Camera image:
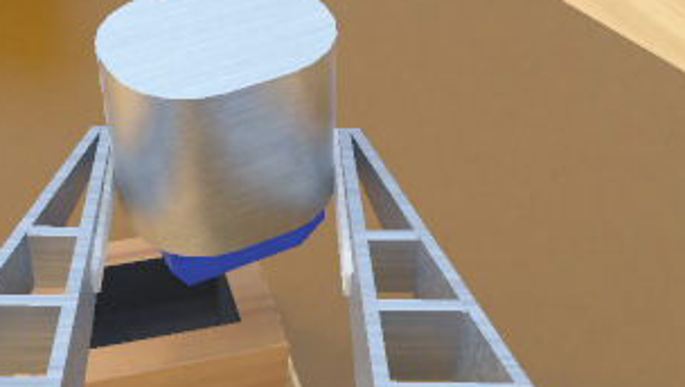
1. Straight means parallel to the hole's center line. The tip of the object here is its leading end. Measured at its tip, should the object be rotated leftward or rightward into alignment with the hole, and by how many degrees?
Leftward, 3°
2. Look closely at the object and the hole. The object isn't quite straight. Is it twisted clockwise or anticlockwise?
anticlockwise
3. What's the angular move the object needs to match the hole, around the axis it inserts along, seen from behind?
11 degrees clockwise
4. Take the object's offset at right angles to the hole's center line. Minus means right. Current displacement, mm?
-13 mm
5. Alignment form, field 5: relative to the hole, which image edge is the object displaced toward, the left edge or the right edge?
Right edge
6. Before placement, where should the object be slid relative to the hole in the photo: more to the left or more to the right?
It should be slid more to the left.
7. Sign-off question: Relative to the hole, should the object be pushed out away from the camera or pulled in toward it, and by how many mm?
In toward the camera, 3 mm
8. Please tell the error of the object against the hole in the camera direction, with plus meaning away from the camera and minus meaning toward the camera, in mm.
+3 mm
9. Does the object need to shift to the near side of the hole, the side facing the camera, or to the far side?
near
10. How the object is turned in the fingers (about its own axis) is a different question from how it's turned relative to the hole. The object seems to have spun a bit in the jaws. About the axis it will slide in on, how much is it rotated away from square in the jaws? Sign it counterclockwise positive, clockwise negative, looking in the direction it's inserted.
26°
